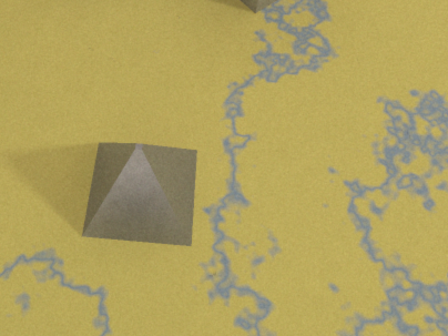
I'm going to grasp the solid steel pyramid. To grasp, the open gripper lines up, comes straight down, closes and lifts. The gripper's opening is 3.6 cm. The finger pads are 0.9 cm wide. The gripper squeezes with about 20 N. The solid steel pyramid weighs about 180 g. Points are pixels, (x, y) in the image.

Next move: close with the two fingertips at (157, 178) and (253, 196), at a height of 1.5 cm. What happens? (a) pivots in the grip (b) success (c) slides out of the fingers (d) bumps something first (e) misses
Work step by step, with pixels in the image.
Way in: a finger hits the solid steel pyramid at (145, 157).
Answer: d
